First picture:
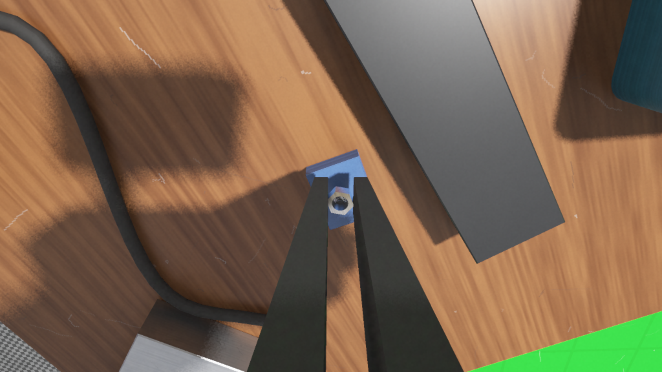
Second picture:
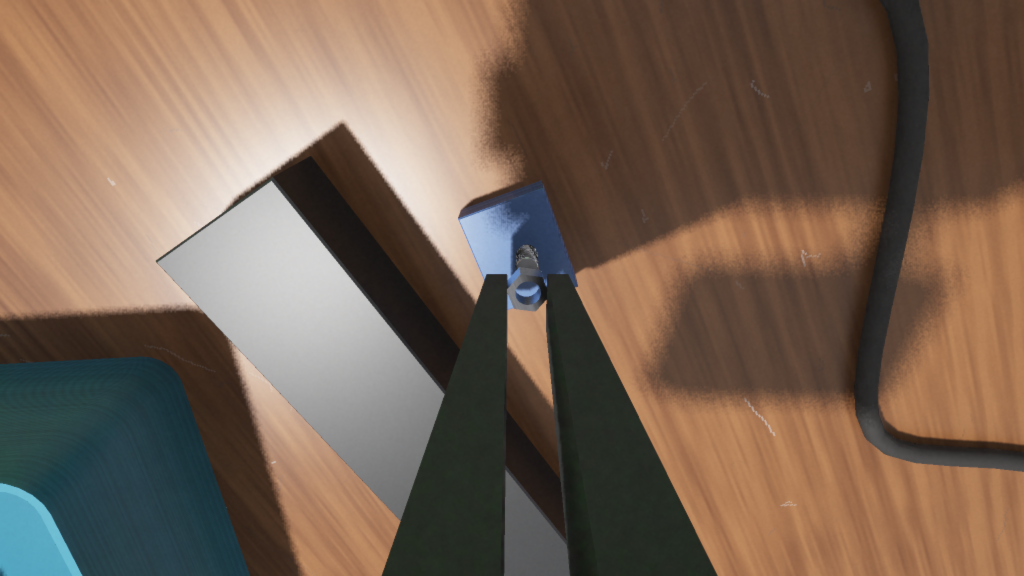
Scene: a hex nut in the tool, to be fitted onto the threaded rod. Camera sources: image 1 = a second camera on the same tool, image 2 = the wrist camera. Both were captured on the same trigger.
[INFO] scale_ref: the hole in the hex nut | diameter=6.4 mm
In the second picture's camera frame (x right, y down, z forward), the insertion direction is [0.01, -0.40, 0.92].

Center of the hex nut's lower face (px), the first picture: [340, 197]
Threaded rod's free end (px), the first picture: [340, 206]
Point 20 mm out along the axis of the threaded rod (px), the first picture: [342, 233]
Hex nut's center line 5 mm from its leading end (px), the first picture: [340, 203]
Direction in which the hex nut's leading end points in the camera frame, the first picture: [0.05, -0.44, 0.90]
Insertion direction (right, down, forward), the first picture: [-0.01, -0.44, 0.90]
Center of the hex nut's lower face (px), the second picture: [526, 285]
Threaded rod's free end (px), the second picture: [527, 268]
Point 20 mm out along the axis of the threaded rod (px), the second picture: [528, 301]
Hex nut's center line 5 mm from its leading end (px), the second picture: [528, 293]
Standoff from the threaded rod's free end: 0.5 mm
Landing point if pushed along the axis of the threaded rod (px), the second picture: [526, 284]
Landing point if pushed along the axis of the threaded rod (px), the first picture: [340, 196]
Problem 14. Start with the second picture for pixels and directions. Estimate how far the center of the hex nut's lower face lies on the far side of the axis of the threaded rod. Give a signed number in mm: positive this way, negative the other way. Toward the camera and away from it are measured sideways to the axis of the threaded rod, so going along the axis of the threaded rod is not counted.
+4.5
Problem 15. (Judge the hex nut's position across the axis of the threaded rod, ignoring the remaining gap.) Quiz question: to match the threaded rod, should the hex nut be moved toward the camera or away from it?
Toward it
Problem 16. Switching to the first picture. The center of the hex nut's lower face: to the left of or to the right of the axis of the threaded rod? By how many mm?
0.5 mm right
